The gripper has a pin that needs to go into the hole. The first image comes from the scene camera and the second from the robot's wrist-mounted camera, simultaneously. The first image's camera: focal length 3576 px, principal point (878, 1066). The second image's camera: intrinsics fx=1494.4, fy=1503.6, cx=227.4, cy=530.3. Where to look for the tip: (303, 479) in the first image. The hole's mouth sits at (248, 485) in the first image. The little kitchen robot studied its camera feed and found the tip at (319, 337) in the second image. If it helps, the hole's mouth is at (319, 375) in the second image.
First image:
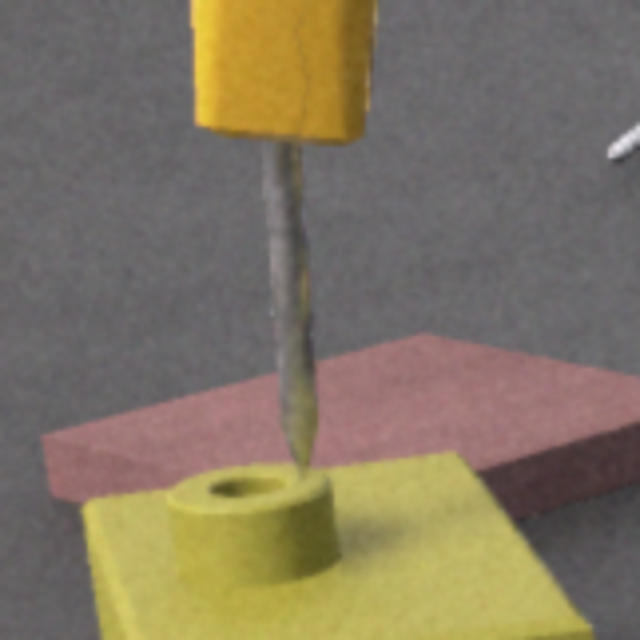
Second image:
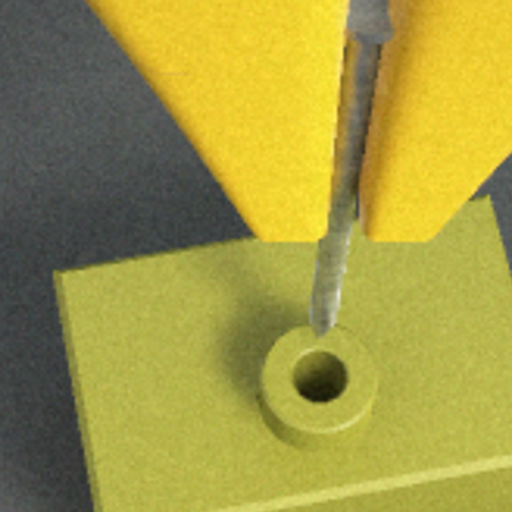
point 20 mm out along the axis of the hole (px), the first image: (213, 221)
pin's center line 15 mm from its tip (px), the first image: (290, 283)
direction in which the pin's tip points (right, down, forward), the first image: [-0.01, 0.90, 0.43]
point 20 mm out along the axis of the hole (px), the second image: (332, 290)
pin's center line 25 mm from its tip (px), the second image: (339, 207)
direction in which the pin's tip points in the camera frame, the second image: [-0.01, 0.34, 0.94]
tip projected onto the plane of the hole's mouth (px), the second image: (319, 338)
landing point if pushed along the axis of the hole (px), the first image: (303, 481)
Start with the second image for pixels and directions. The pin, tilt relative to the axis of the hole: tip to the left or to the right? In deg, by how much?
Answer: 0°
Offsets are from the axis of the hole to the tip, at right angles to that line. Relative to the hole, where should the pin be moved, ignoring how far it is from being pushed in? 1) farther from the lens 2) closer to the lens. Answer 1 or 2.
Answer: 2
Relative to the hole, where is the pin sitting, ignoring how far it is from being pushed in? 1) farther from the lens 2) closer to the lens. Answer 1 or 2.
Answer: 1
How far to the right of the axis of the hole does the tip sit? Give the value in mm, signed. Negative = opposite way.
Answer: -0.6
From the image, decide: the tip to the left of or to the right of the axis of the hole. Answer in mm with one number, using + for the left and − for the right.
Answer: 0.6
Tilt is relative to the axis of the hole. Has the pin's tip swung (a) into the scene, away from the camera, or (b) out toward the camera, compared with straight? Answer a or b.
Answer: b
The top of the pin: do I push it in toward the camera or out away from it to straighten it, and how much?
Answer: In toward the camera, 4 degrees
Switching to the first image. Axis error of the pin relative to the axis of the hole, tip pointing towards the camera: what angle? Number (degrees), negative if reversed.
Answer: -1
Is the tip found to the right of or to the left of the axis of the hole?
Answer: right
